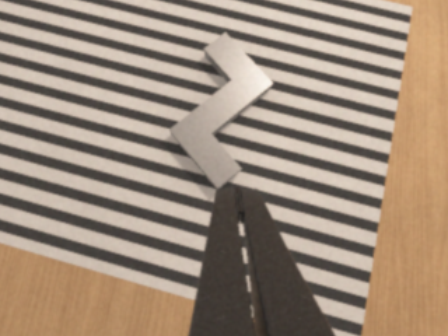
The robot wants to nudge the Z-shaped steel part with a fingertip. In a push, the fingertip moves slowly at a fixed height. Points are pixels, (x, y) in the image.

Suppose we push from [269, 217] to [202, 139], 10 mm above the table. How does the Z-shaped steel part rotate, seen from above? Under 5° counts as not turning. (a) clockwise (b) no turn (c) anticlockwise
a
